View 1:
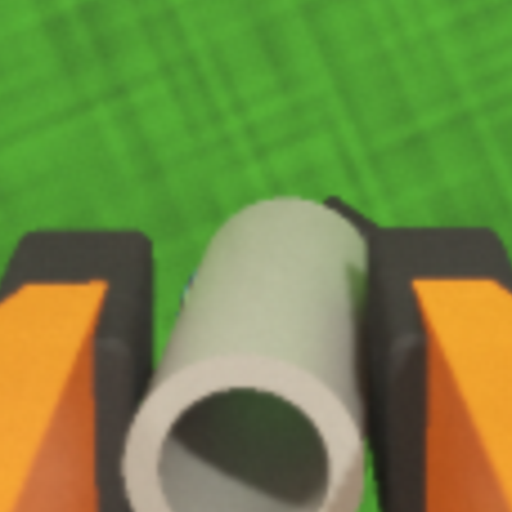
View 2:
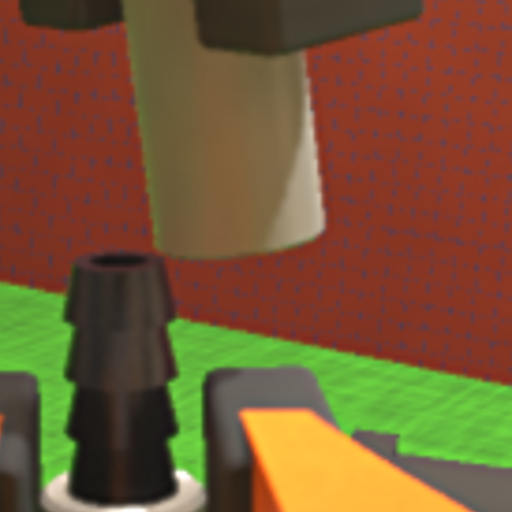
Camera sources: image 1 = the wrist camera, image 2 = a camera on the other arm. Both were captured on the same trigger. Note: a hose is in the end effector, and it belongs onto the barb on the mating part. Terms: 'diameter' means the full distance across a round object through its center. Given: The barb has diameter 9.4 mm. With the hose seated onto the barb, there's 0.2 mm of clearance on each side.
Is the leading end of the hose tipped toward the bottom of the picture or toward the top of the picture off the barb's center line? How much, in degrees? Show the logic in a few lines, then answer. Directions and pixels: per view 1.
Leading end at (287, 282)
30 mm back along its center line: (261, 394)
If it were straight, that would be at (294, 349)
The difference has a component of 45.8 px toward the bottom of the picture
At about 15.54 px/mm, that's 45.8 / 15.54 = 2.9 mm
Its rear end leans asin(2.9 / 30) = 6° that way, so its leading end points toward the top of the picture
Answer: 6 degrees up

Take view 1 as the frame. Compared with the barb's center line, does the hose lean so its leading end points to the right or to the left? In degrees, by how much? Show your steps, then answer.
Leading end at (287, 282)
30 mm back along its center line: (261, 394)
If it were straight, that would be at (294, 349)
The difference has a component of 33.1 px to the left
At about 15.85 px/mm, that's 33.1 / 15.85 = 2.1 mm
Its rear end leans asin(2.1 / 30) = 4° that way, so its leading end points to the right
Answer: 4 degrees right

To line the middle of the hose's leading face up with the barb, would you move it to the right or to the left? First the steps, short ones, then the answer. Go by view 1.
Leading end at (287, 282), barb at (247, 404)
Gap along the axis ≈ 0.9 mm
Pushed straight on, it lands at (287, 281)
Its miss has a component of 40.6 px to the right
Scale that way ≈ 12.86 px/mm
Offset = 40.6 / 12.86 = 3.2 mm
Answer: Left

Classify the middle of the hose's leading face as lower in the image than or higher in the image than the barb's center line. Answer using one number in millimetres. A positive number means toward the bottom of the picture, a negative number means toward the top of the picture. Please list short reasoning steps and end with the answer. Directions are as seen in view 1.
Leading end at (287, 282), barb at (247, 404)
Gap along the axis ≈ 0.9 mm
Pushed straight on, it lands at (287, 281)
Its miss has a component of 123.0 px toward the top of the picture
Scale that way ≈ 12.62 px/mm
Offset = 123.0 / 12.62 = 9.7 mm
Answer: -9.7

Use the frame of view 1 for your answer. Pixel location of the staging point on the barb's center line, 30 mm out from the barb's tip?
(245, 497)

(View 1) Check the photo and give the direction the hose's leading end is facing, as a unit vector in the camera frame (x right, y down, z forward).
[0.06, -0.17, 0.98]

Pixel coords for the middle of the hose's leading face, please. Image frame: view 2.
(240, 238)

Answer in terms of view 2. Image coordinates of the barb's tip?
(118, 260)

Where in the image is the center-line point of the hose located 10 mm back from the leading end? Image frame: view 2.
(225, 117)

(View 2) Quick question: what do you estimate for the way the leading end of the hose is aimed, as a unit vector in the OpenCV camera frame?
[0.14, 0.96, 0.24]

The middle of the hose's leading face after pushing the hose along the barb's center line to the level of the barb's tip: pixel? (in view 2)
(240, 249)
